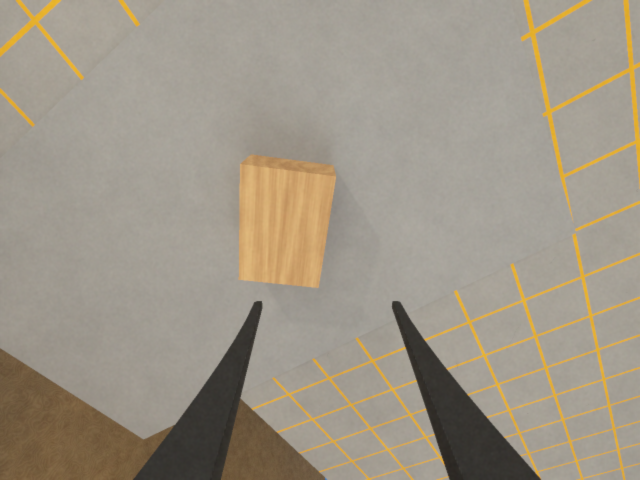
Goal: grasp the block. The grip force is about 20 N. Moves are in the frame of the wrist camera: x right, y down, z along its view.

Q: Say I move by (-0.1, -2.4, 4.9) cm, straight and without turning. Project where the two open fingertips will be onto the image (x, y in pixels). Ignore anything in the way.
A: (274, 257) and (375, 257)

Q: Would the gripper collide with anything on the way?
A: Yes.
